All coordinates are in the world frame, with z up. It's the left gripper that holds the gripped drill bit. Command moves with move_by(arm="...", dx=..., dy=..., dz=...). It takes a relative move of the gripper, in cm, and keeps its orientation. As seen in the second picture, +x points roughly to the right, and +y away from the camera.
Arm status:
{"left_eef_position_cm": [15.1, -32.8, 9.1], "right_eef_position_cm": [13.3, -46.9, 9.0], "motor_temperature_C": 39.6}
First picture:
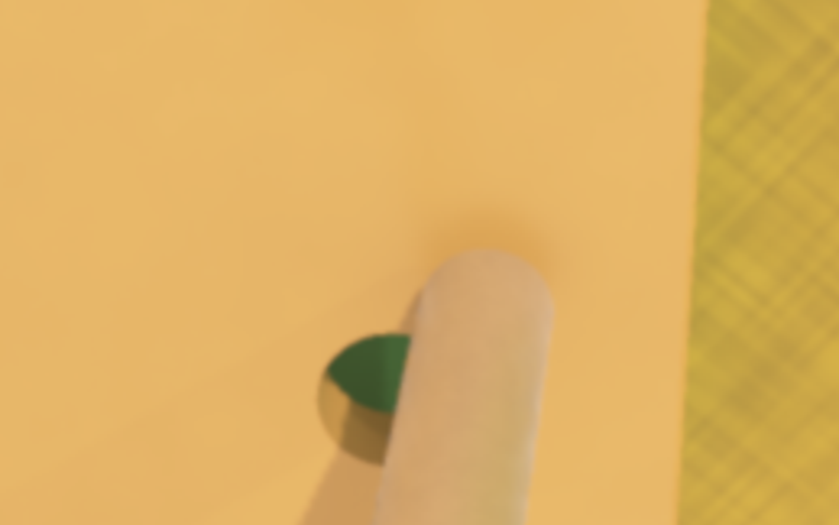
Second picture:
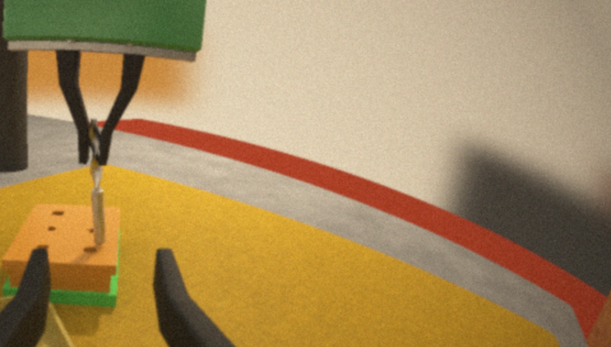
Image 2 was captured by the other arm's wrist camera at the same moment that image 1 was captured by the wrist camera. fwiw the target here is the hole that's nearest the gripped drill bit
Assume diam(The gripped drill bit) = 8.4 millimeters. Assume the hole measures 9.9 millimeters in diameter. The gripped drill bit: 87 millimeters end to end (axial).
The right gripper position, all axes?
[13.3, -46.9, 9.0]
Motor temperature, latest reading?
39.6 C
